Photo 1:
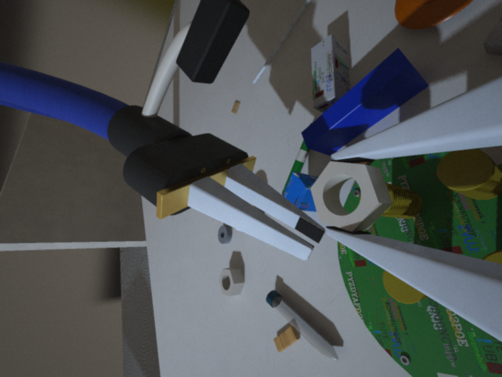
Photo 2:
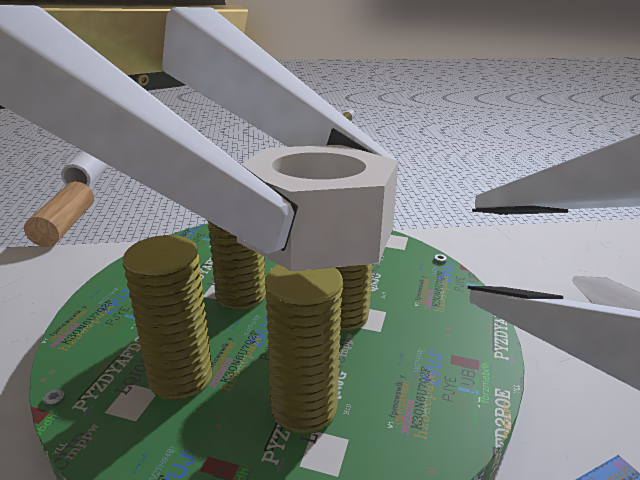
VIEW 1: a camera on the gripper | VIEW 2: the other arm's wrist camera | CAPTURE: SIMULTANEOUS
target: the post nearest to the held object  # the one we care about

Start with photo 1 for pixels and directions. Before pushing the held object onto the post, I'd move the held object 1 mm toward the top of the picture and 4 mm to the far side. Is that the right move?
Not yet. That move goes the wrong way. Swing the held object's tail end 4° toward the top of the picture and 3° to the far side, pivoting on its leading end. Move the held object 1 mm toward the top of the picture and 4 mm to the near side. Then push it straight on.
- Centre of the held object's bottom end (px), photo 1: [356, 195]
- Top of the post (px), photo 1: [375, 197]
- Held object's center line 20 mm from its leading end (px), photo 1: [341, 195]
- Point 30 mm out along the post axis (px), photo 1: [351, 193]
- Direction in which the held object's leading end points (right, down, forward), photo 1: [0.75, 0.04, 0.66]
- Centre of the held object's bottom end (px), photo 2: [317, 235]
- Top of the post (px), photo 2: [303, 277]
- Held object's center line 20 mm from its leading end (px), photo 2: [318, 166]
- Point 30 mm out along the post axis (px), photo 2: [304, 184]
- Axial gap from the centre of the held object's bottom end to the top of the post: 16 mm
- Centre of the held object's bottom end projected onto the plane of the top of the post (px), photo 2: [316, 282]
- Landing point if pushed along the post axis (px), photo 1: [368, 198]
